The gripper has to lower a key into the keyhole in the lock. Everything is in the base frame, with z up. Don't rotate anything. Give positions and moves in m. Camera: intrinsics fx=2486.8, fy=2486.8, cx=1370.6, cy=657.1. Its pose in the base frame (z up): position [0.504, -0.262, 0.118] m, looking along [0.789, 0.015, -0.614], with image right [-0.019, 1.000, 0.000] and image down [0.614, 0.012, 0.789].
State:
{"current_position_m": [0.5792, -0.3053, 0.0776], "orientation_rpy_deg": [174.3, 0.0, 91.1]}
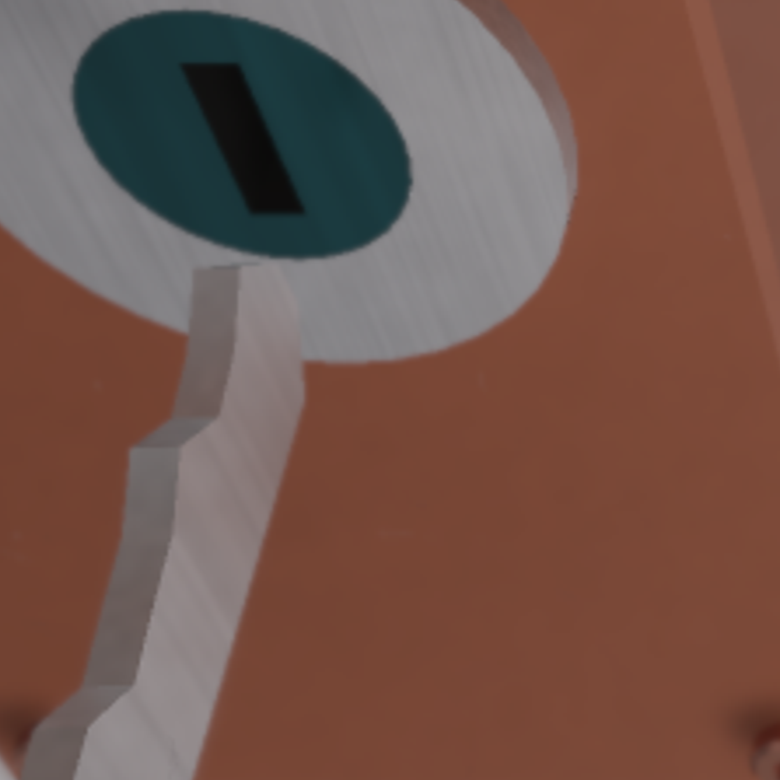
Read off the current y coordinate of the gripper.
-0.3053 m
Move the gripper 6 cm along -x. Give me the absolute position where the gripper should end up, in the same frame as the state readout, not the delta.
[0.5192, -0.3053, 0.0776]
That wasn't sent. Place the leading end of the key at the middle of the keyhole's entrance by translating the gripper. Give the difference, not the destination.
[-0.0024, -0.0018, -0.0064]
